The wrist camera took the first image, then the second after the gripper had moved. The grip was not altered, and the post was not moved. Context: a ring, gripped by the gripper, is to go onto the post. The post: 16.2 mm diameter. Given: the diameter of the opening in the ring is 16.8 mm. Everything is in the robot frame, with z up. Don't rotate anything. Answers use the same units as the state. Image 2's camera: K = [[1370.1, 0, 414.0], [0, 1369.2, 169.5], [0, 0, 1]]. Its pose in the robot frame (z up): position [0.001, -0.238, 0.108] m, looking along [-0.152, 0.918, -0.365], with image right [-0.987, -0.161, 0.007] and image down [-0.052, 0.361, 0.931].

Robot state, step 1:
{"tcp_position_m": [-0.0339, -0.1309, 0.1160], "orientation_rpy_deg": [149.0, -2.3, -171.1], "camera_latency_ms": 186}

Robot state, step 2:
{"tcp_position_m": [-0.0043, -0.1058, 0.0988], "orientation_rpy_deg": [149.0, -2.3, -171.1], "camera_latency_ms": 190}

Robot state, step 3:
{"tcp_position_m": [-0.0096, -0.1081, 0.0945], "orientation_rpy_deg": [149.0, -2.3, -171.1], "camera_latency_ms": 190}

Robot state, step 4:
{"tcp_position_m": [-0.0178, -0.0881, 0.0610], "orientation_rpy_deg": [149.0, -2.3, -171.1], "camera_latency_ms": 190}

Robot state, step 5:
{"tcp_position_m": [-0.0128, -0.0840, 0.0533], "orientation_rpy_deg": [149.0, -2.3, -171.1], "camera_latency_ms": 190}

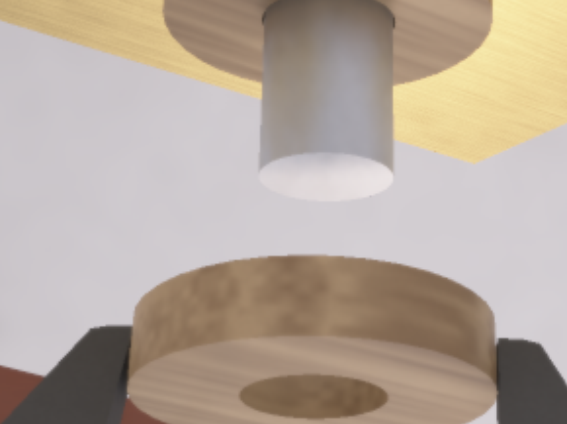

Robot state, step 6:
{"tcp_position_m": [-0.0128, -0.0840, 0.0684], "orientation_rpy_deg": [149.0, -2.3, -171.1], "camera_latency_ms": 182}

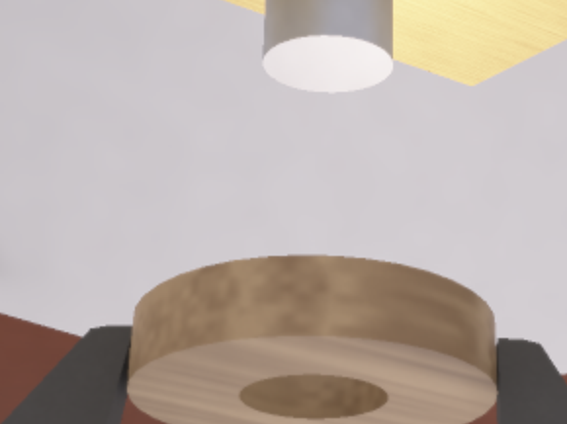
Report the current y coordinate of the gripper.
-0.0840
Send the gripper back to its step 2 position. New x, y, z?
[-0.0043, -0.1058, 0.0988]
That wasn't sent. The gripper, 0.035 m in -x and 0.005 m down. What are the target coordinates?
[-0.0478, -0.0840, 0.0634]
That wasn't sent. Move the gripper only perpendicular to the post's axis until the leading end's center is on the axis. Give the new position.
[-0.0137, -0.0837, 0.0684]
